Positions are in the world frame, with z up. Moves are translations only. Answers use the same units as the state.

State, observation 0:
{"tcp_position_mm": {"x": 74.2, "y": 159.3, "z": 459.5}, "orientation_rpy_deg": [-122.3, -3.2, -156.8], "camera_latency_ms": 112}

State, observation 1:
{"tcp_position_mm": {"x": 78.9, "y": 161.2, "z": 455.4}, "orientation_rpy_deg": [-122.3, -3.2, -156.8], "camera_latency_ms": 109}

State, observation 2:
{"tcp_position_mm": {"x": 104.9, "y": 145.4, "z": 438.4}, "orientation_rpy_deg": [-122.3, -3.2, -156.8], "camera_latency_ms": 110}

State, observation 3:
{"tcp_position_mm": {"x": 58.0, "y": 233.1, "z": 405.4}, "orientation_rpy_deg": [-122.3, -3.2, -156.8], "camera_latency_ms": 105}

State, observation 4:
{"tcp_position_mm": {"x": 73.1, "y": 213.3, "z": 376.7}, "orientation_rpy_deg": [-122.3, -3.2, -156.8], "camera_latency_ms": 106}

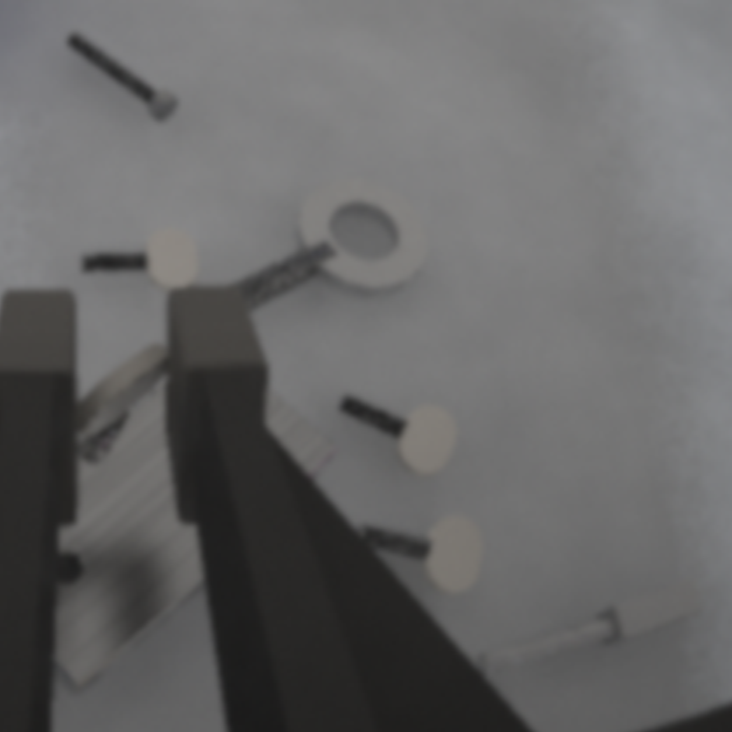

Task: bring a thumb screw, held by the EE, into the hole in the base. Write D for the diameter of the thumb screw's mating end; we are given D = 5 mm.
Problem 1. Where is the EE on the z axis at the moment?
376.7
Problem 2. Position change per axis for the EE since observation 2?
{"x": -31.8, "y": 67.9, "z": -61.7}
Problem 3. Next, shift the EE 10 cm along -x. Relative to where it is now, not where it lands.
{"x": -100.0, "y": 0.0, "z": 0.0}
